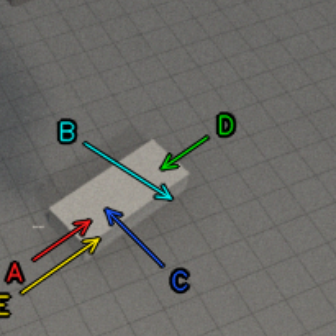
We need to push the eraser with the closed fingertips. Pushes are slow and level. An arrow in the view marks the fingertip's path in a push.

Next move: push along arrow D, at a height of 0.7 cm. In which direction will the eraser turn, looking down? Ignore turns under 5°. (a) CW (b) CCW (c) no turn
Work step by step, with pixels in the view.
The push goes from (207, 137) to (162, 168).
In the view, it goes mostly left.
The center of mass is at (119, 198).
The push's line passes through the center of mass.
Pushing left, through the center of mass, slides it with almost no turn.
Answer: c
